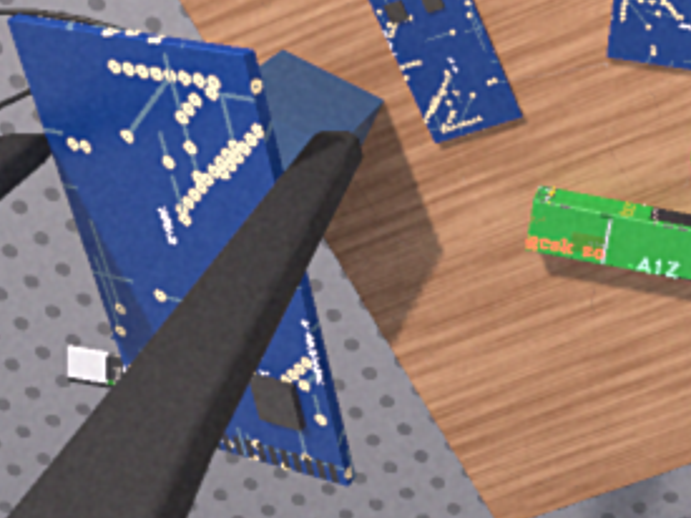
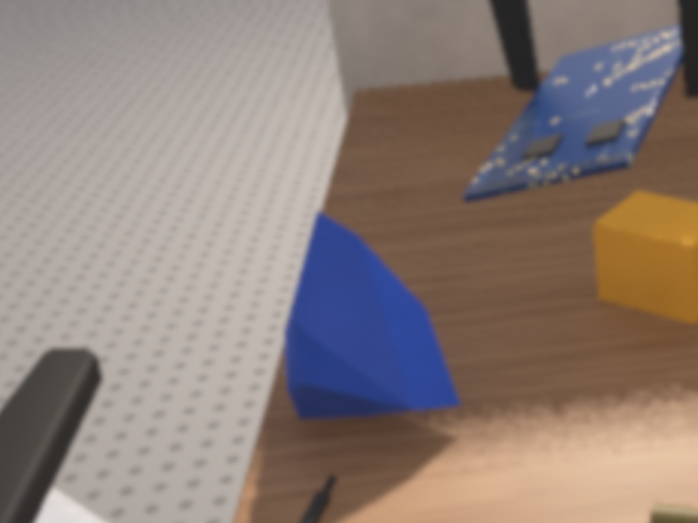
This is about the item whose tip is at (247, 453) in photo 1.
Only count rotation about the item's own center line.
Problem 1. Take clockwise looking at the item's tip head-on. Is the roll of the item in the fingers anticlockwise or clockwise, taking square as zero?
Anticlockwise
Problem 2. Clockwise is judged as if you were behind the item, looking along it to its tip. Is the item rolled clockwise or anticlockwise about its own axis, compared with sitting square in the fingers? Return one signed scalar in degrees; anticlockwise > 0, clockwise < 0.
-16
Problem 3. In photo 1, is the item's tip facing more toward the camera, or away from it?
Away
